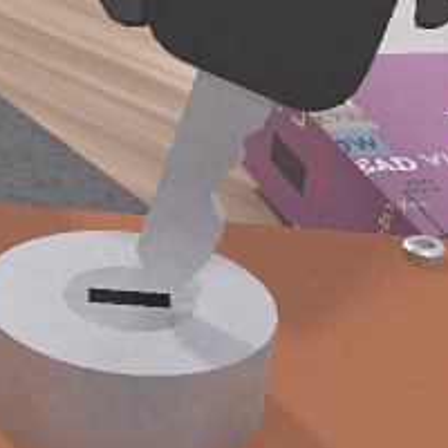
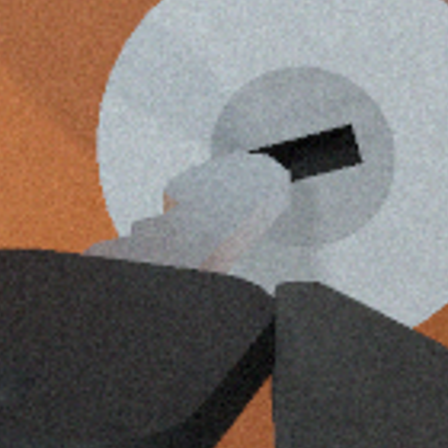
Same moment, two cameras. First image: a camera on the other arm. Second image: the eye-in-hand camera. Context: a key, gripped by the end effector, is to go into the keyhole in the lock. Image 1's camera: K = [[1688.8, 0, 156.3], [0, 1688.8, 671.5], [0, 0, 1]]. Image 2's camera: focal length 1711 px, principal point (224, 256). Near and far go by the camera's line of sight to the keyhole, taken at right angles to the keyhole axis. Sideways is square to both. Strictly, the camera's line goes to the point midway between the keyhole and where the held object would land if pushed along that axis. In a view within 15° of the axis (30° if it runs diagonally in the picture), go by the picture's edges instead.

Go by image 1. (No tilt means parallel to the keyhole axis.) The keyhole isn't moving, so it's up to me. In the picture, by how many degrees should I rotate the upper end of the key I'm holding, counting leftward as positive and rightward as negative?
12°

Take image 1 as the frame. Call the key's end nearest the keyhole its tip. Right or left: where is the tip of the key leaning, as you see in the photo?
left

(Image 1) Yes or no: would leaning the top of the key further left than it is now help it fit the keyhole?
yes

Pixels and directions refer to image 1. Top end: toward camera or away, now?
away

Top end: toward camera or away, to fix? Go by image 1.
toward

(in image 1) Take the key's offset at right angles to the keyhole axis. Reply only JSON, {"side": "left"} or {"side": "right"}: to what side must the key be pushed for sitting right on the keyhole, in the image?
{"side": "left"}

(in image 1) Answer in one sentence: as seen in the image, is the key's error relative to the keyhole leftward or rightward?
Its error is rightward.

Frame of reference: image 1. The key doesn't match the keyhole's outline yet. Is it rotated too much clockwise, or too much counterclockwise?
It's rotated too much clockwise.
